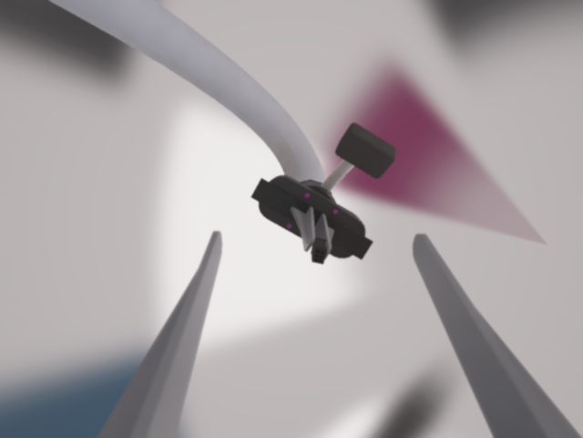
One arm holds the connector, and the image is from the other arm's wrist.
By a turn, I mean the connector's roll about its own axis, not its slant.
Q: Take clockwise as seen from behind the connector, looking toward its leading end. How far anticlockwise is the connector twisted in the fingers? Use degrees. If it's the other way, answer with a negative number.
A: -17.7
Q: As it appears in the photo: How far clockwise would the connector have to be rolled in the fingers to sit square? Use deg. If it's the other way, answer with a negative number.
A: 17.7
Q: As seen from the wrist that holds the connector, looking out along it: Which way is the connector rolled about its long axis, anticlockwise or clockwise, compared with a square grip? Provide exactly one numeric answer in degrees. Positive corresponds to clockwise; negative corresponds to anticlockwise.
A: 17.7
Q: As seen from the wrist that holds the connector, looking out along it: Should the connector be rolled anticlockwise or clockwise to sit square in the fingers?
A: Anticlockwise
